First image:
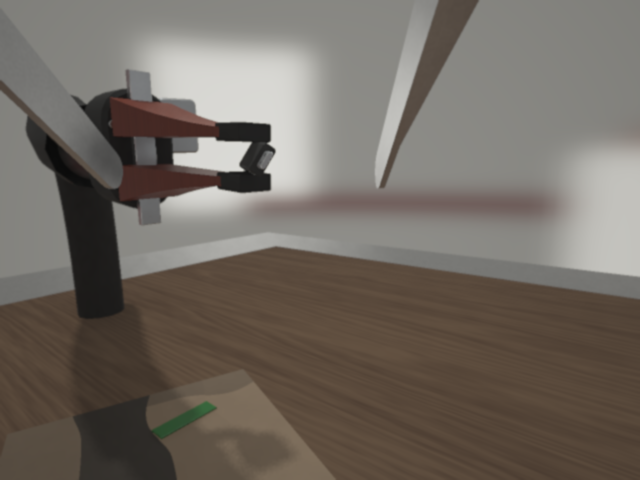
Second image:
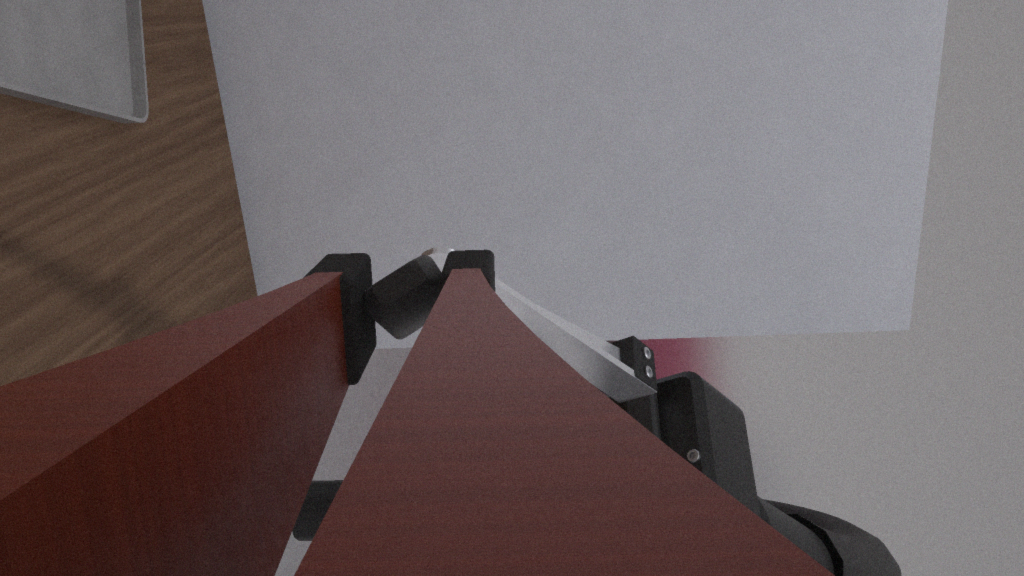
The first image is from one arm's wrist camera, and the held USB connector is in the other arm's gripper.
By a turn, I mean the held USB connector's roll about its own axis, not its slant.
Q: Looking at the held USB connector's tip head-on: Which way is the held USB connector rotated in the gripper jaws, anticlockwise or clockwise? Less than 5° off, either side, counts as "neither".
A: Clockwise

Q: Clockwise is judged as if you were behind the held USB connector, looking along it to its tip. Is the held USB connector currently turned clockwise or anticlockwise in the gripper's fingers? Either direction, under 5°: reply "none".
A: Anticlockwise

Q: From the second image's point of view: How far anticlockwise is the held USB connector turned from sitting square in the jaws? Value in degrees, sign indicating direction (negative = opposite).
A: +31.8

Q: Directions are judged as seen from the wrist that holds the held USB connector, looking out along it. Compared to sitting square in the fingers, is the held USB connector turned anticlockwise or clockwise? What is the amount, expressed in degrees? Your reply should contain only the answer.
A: Anticlockwise, 31.8°
